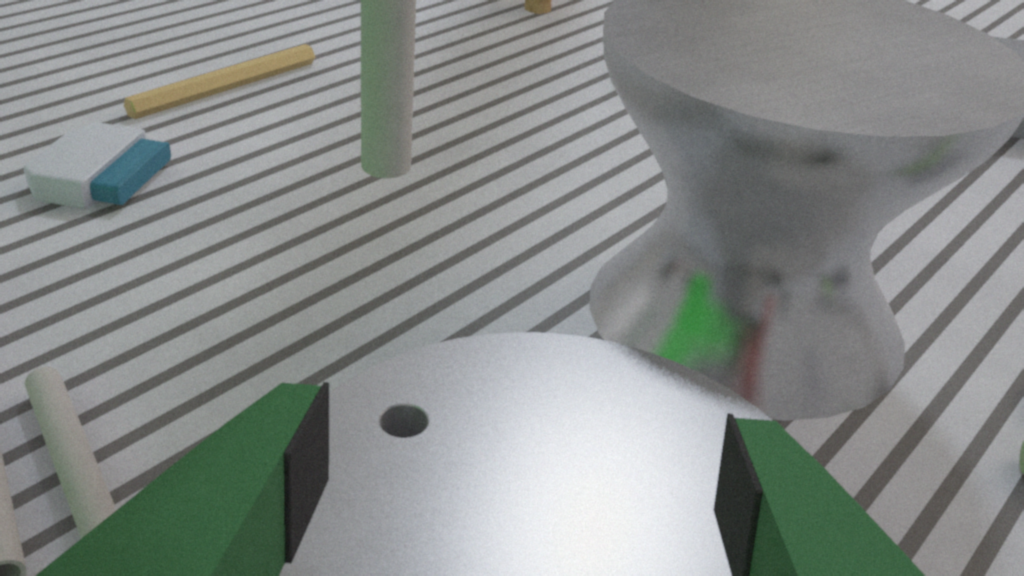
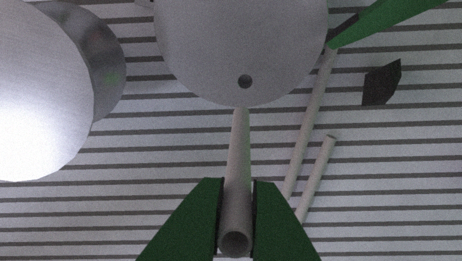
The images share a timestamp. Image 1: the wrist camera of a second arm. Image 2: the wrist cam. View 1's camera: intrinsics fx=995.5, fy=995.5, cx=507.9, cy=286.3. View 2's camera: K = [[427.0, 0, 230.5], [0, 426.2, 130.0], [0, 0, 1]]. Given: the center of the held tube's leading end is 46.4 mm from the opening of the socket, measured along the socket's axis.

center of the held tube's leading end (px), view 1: (386, 165)
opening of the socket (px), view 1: (404, 420)
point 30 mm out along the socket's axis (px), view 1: (405, 275)
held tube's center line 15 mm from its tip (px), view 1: (387, 71)
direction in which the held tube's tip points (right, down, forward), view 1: [-0.09, 0.80, 0.60]
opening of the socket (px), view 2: (245, 81)
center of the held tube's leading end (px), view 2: (241, 113)
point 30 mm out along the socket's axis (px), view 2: (244, 93)
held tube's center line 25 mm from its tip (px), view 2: (240, 128)
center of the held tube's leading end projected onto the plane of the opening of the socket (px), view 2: (243, 91)
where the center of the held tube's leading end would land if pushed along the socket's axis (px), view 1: (387, 401)
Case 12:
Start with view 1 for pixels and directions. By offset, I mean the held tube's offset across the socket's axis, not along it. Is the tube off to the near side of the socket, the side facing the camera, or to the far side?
far
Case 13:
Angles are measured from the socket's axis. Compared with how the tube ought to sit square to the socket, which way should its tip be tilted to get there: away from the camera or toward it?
Toward it
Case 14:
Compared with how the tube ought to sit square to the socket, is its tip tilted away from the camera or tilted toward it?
Away from the camera
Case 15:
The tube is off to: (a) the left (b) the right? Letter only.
a
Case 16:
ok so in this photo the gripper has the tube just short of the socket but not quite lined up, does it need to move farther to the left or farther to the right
farther to the right
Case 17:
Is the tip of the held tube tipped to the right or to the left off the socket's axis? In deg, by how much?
1.0° left
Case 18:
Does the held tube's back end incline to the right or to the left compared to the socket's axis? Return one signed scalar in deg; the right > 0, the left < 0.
1.0
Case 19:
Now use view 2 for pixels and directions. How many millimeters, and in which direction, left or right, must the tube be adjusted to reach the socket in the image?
1.0 mm, right
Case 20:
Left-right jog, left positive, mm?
-1.0 mm
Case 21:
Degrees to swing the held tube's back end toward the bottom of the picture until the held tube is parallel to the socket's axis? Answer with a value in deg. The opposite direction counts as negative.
2.4
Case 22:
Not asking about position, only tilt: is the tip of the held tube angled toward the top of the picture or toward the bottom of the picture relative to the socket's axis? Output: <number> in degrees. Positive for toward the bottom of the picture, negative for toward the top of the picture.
2.4
